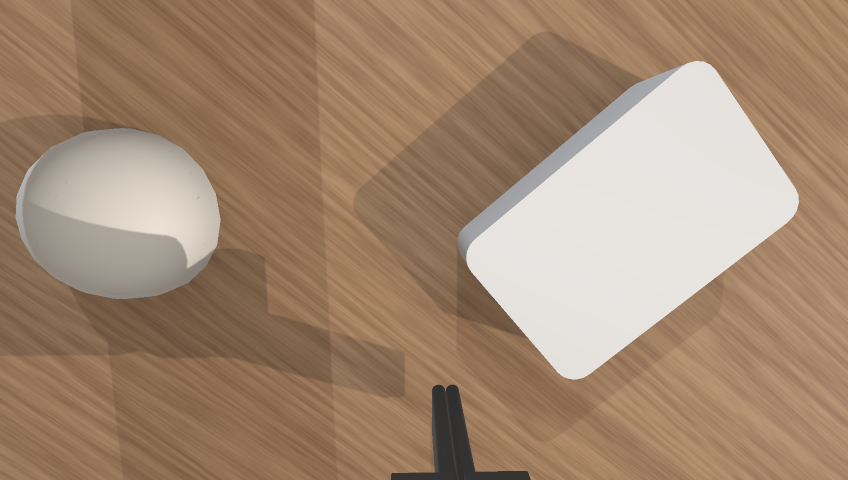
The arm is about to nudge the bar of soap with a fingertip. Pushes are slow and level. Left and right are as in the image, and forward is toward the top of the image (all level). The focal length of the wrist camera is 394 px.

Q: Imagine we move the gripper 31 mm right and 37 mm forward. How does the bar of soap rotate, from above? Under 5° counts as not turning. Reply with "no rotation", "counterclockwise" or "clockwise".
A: no rotation

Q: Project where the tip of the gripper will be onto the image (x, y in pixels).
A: (541, 304)
